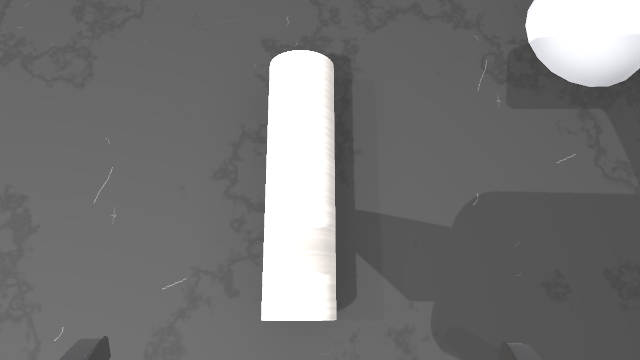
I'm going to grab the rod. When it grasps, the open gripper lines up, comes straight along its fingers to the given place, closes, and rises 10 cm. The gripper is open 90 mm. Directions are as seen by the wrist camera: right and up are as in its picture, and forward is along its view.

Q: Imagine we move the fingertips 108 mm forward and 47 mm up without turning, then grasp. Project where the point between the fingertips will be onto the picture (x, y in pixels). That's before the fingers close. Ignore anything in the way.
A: (312, 162)

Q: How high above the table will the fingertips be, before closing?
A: 19 mm

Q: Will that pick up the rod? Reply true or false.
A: true
